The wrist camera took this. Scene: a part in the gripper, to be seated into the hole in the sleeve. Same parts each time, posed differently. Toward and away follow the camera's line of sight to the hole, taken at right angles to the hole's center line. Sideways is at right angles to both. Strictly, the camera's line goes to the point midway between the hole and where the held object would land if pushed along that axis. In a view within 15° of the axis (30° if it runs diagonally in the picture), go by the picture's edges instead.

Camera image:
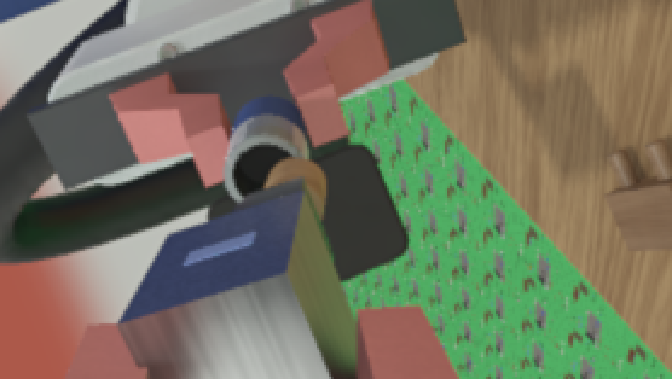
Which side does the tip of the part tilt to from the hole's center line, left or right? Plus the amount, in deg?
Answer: 4.5° right
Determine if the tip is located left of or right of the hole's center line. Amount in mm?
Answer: 5.5 mm right
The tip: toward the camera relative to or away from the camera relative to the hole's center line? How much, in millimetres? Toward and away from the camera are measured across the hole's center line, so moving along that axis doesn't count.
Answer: 0.7 mm away
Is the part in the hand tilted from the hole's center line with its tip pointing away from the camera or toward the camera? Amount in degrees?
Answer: 1.6° away
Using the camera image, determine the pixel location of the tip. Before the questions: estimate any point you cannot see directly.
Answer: [298, 182]
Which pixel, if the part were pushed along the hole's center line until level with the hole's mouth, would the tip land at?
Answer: [298, 181]

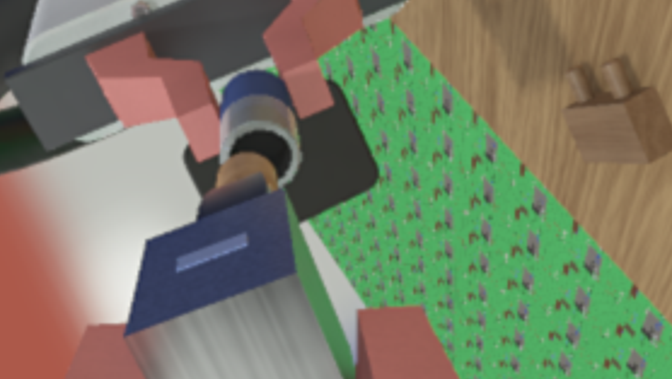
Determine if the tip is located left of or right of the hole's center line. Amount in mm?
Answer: 2.5 mm left
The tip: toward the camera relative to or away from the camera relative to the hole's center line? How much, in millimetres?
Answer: 0.7 mm toward
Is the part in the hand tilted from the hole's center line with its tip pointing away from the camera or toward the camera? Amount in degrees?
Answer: 8.9° away
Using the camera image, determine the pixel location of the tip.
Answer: [246, 177]
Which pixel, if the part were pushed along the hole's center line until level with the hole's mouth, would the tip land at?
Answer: [246, 155]

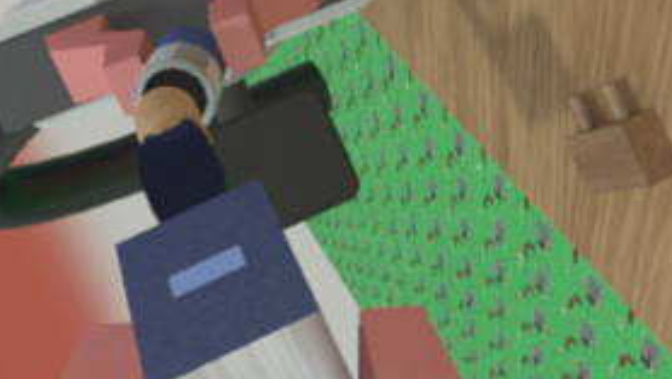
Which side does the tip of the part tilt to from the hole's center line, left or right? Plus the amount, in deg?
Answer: 20.6° left
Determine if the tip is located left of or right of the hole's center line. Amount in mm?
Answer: 1.0 mm left
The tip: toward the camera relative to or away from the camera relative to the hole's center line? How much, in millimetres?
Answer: 2.1 mm toward
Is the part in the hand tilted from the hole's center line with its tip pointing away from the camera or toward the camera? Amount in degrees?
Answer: 3.0° toward
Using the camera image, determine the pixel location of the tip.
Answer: [163, 109]
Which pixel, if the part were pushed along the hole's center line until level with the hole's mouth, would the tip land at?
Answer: [173, 86]

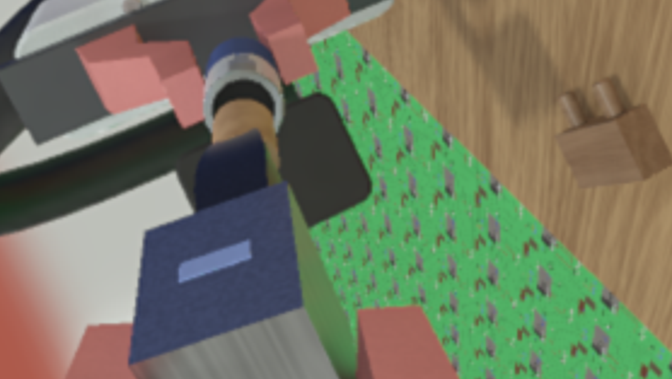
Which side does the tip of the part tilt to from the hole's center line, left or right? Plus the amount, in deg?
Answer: 0.6° left
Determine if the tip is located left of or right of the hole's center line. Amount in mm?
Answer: 0.1 mm left
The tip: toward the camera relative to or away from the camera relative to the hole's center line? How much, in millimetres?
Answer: 1.9 mm toward
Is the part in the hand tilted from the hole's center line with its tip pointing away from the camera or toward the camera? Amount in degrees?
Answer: 8.0° toward
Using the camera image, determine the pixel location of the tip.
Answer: [243, 122]
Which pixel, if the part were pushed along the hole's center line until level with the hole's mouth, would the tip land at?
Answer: [242, 99]
